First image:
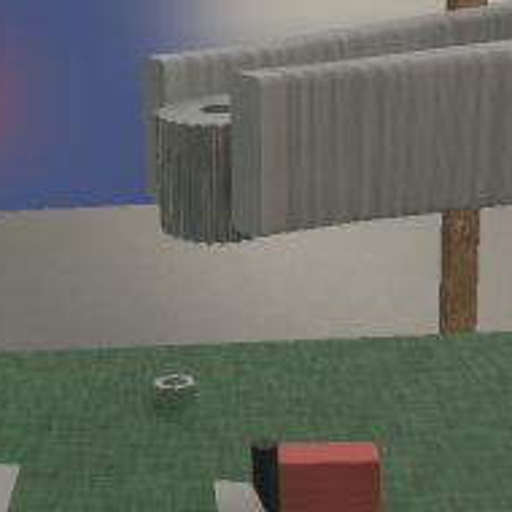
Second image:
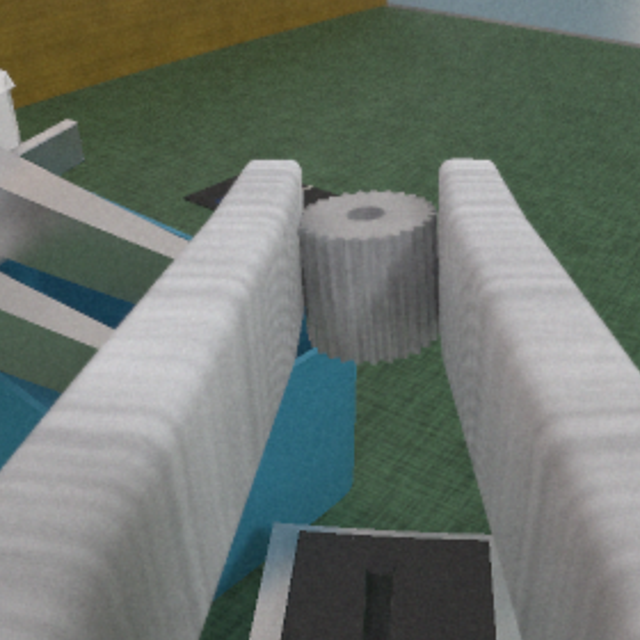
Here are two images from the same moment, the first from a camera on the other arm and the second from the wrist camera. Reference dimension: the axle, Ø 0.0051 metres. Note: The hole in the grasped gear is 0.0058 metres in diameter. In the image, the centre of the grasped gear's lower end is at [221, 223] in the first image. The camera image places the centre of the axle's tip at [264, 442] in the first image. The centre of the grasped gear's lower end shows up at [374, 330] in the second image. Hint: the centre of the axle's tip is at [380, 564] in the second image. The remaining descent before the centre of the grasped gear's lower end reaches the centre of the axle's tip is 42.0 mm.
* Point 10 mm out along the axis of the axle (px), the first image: [263, 391]
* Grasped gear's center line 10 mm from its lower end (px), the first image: [219, 164]
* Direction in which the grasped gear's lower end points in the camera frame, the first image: [0.06, 0.89, 0.45]
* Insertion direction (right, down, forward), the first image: [0.06, 0.94, 0.34]
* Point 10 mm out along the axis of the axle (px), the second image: [382, 523]
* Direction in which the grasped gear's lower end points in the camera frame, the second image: [0.07, 0.95, 0.31]
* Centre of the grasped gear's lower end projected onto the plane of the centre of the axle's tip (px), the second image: [367, 529]
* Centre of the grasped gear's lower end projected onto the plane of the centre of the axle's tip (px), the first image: [230, 458]

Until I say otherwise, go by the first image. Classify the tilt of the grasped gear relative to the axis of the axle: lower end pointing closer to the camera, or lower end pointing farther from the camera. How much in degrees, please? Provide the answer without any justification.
7° farther

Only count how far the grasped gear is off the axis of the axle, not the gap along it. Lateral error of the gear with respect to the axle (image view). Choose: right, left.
Left

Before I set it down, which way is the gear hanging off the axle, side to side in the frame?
Left

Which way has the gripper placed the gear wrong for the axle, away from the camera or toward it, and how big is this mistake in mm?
Toward the camera, 7 mm.

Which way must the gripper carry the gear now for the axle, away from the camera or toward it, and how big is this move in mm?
Away from the camera, 7 mm.

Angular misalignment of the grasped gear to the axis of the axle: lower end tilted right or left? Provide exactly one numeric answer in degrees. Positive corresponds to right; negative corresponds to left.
0

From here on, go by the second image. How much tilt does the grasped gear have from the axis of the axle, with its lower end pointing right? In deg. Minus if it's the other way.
6
